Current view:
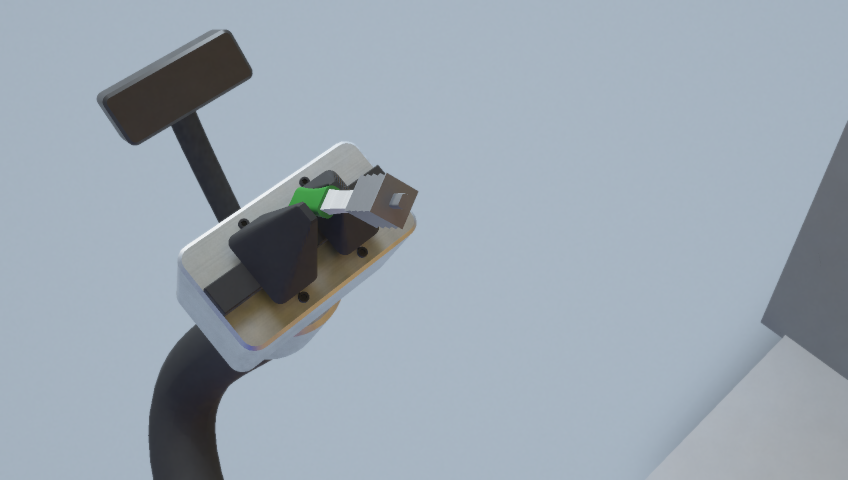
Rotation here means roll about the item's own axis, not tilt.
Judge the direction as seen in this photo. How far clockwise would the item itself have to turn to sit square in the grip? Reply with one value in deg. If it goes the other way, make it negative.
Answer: 31

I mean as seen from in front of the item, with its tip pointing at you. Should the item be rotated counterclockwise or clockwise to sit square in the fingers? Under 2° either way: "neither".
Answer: Clockwise

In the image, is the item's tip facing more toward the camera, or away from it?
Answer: Toward
